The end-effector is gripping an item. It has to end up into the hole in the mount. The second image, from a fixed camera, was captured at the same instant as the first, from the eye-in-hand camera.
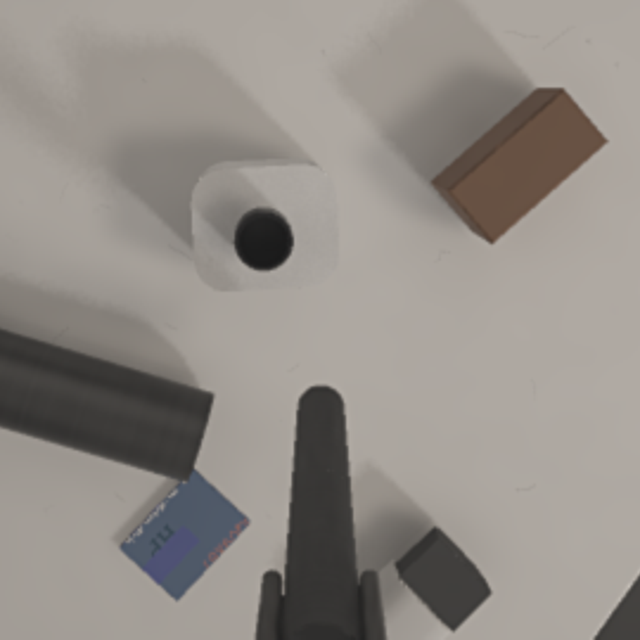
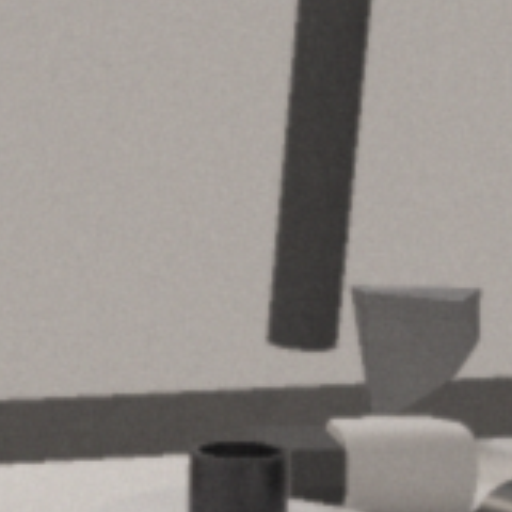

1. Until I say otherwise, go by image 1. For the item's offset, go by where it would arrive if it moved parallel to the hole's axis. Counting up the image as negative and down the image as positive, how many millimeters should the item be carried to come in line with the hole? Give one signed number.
-41.3 mm
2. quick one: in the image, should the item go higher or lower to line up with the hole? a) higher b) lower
a
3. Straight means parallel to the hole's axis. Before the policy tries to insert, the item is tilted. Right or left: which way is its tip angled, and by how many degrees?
Right, 4 degrees
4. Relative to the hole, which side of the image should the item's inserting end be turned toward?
Left
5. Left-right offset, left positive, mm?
-14.4 mm
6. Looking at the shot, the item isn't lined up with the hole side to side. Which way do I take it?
Left
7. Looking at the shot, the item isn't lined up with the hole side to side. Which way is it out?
Right
